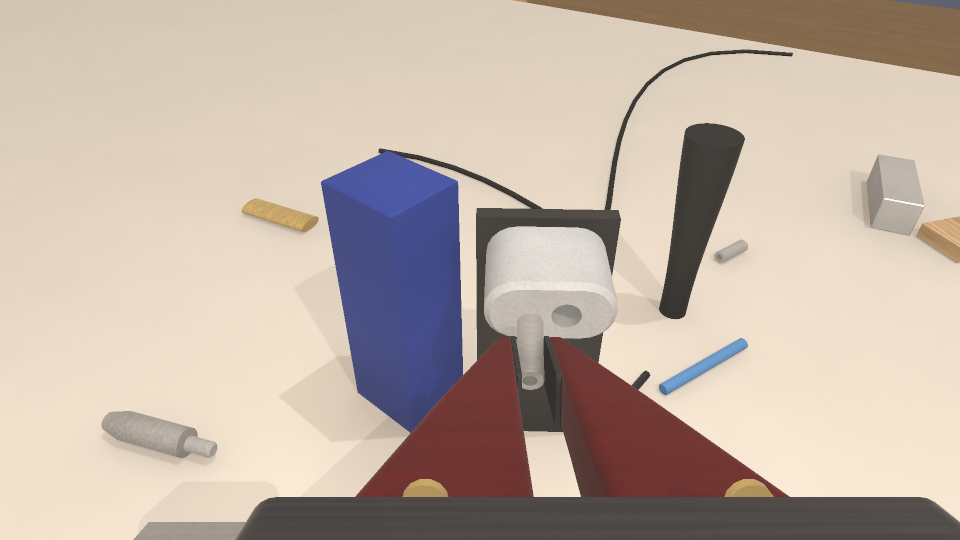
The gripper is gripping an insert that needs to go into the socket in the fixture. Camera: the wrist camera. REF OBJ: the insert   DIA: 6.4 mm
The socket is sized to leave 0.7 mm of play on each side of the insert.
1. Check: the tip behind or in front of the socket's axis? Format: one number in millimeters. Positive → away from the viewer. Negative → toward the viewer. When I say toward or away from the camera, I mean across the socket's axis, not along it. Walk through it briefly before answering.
Tip at [530, 322], socket at [566, 316]
Gap along the axis ≈ 6.8 mm
Pushed straight in, it lands at [529, 305]
Its miss has a component of 13.9 px toward the viewer
Scale that way ≈ 2.93 px/mm
Offset = 13.9 / 2.93 = 4.7 mm
=> -4.7
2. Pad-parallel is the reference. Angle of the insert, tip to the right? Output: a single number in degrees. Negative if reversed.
4
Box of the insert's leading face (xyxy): [517, 313, 543, 332]
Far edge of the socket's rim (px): [567, 327]
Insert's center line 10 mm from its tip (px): [530, 351]
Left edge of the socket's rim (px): [551, 317]
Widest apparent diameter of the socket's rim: 31 px
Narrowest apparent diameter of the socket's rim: 23 px
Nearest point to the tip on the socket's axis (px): [568, 334]
